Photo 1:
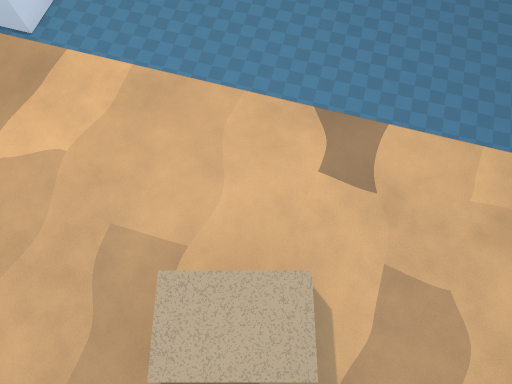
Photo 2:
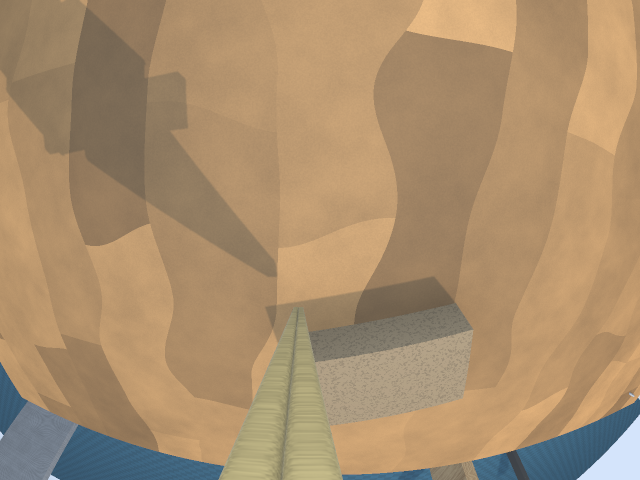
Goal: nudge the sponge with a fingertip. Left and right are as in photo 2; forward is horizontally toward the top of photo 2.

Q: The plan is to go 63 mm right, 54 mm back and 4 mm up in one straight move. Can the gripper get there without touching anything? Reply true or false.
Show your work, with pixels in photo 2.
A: Path of the gripper's tip: (299, 313) to (409, 387)
Height above the table: 19 mm to 23 mm
After 28 mm, a finger hits the sponge at (346, 357).
Answer: false
